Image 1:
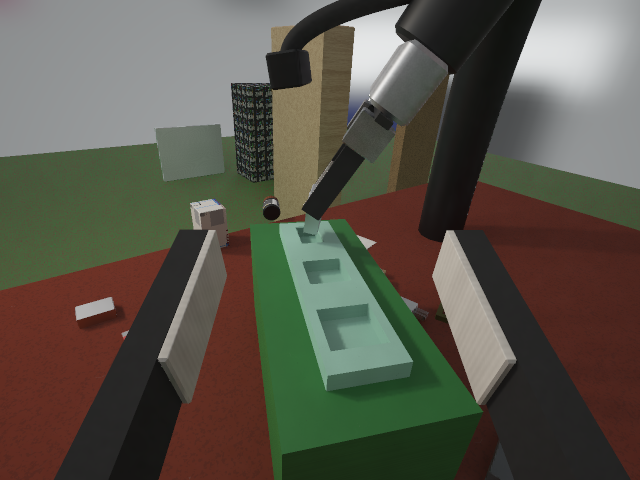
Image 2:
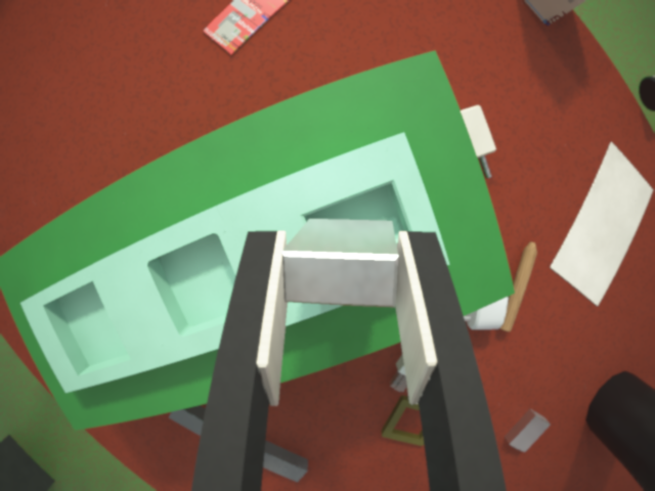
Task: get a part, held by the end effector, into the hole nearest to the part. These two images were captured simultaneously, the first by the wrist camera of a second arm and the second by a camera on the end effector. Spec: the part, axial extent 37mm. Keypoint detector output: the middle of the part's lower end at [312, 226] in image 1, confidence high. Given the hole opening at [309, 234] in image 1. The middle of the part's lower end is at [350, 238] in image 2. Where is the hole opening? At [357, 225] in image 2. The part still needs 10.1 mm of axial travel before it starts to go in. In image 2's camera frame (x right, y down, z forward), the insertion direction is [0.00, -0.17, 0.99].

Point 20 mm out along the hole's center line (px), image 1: [309, 215]
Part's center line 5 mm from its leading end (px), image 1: [313, 222]
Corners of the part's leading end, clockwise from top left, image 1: [308, 218], [320, 220], [316, 235], [304, 232]
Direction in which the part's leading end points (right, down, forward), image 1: [-0.14, 0.79, 0.60]
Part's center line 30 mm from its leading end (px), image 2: [341, 270]
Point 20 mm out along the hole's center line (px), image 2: [363, 233]
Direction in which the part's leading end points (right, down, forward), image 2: [0.13, -0.28, 0.95]
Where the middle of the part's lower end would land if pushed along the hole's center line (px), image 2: [348, 234]
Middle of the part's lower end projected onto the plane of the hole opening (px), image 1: [311, 236]
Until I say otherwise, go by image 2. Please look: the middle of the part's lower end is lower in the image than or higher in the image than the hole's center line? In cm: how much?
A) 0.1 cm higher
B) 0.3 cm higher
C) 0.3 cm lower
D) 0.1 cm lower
C
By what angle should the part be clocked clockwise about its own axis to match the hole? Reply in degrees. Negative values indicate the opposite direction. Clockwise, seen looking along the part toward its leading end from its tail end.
-21
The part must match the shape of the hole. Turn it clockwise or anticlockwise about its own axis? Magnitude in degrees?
Anticlockwise, 21 deg
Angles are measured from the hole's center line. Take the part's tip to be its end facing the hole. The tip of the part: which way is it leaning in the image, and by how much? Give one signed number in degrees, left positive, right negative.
-8°
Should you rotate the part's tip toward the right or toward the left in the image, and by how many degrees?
Toward the left, 8°
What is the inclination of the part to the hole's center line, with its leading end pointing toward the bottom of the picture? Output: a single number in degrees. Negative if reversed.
-7
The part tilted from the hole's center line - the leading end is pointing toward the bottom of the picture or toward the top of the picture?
Up
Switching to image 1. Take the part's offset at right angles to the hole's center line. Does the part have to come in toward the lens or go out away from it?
out
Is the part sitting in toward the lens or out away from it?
in
